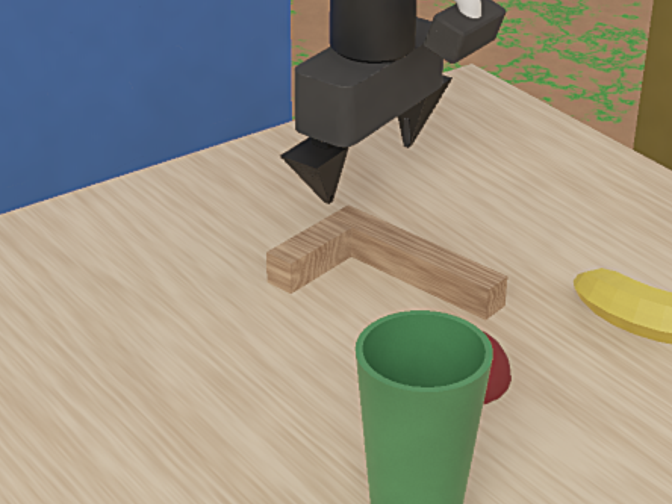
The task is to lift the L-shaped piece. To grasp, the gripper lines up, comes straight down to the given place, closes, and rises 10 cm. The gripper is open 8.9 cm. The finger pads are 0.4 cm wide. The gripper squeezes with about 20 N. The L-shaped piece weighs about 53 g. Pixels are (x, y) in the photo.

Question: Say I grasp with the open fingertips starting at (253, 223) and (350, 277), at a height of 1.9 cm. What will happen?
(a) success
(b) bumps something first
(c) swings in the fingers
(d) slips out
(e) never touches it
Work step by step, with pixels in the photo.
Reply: Way in: clear.
The fingers overlap it by 0.4 cm from their tips.
Width at the pads: 2.0 cm
Once gripped, the pads press on it head-on.
Weight: about 53 g
Center of mass: (382, 258), 5.1 cm horizontally from the middle of where it's gripped
The pads can hold that.
Answer: a
